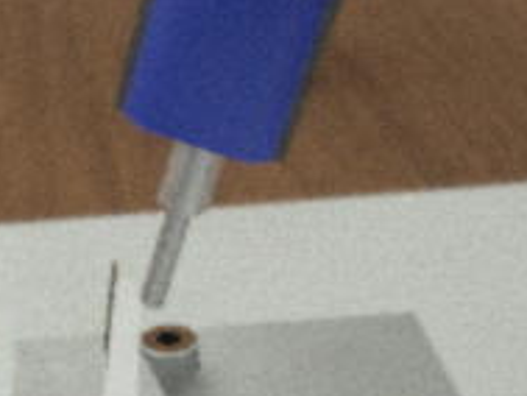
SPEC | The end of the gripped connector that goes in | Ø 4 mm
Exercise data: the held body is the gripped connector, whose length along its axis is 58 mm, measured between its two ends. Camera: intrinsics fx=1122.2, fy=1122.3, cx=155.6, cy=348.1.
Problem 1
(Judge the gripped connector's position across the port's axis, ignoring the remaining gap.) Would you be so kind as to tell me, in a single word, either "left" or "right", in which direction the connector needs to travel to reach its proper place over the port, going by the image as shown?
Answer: right

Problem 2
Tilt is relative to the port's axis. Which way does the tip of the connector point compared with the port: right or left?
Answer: Left
